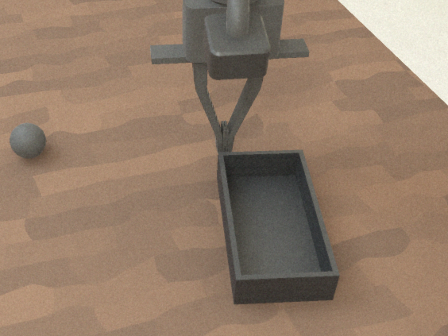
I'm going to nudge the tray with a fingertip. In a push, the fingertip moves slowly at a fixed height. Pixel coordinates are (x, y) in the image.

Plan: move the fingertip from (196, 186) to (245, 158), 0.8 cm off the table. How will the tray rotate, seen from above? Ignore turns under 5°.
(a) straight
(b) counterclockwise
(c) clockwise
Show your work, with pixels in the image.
In the image, it goes mostly right.
The center of mass is at (270, 224).
The push's line passes above the center of mass.
Pushing right, above the center of mass, turns it clockwise.
Answer: c
